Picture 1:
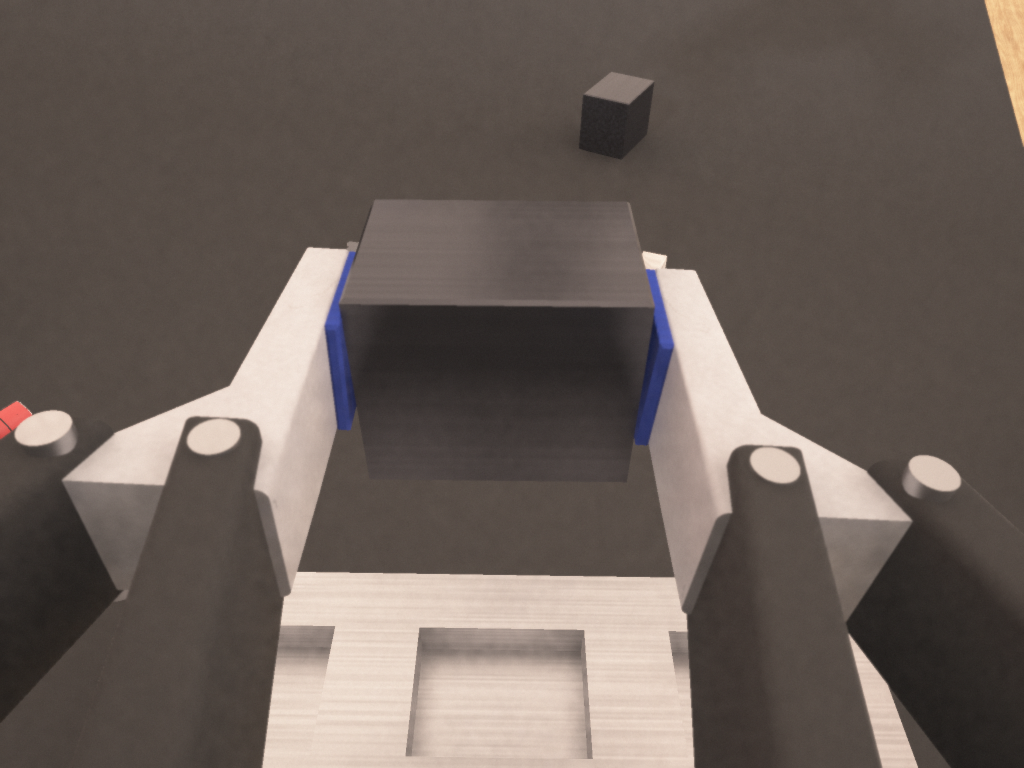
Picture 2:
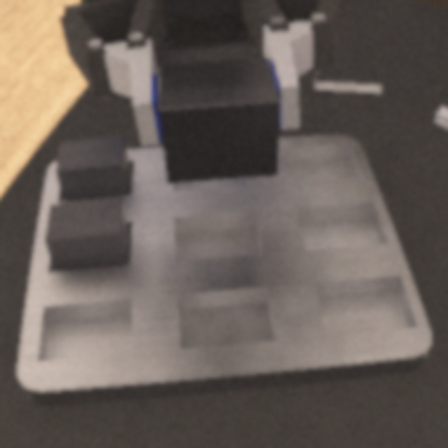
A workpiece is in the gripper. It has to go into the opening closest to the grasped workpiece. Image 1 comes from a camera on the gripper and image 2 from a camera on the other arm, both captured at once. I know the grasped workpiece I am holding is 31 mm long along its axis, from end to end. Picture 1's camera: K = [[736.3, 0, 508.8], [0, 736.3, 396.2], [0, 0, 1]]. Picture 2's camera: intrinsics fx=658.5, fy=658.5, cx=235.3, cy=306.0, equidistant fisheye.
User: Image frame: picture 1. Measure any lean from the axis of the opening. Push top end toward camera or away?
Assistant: toward
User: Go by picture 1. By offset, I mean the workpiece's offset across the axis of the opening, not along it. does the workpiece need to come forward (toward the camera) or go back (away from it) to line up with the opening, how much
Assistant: forward, 1.8 mm
